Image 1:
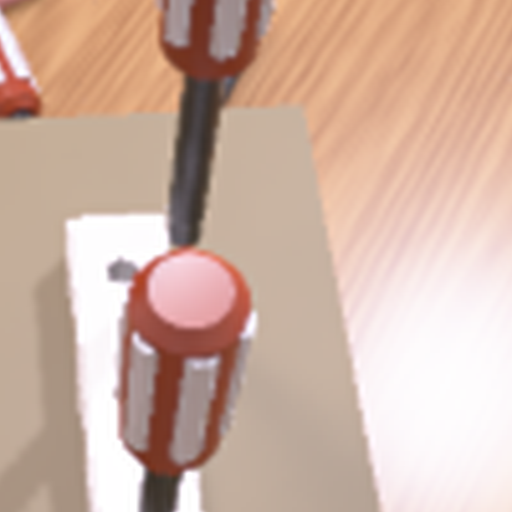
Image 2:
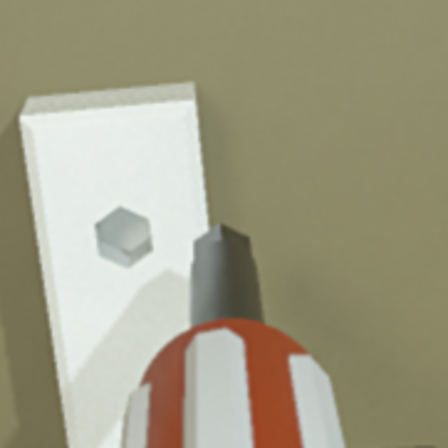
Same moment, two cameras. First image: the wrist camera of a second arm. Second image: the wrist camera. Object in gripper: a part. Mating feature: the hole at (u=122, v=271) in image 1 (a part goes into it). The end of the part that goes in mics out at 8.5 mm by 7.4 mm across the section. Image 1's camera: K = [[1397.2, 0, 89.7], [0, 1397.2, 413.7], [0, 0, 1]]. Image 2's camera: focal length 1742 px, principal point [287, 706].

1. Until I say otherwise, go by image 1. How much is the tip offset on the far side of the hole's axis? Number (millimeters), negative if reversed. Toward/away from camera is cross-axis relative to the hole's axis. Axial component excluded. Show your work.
Image 1: tip at [183, 236], hole at [122, 271]
Image 2: tip at [222, 254], hole at [123, 237]
Let g be the gap along the axis, d the offset away from image 1's camera, and s the offset to the right in image 1
s ≈ 13.0 mm
In image 1 it looks 8.9 mm out along the axis: 0.55 g + 0.84 d - 0.03 s = 8.9
In image 2 it looks 0.1 mm out along the axis: 0.23 g - 0.97 d - 0.06 s = 0.1
Solving: g = 13.4 mm, d = 2.3 mm
So: +2.3

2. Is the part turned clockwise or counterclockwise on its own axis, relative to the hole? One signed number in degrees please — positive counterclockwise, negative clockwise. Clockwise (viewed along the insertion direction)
-1
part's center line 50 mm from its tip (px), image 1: [202, 89]
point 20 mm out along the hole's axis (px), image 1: [126, 222]
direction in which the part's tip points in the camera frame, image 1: [-0.02, 0.46, 0.89]
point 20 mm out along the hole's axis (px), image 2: [118, 275]
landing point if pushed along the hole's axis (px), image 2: [220, 230]
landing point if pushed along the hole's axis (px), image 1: [178, 269]

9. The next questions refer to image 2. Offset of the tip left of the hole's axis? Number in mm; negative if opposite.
-13.2

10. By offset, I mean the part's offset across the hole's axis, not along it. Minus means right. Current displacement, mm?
-13.2 mm
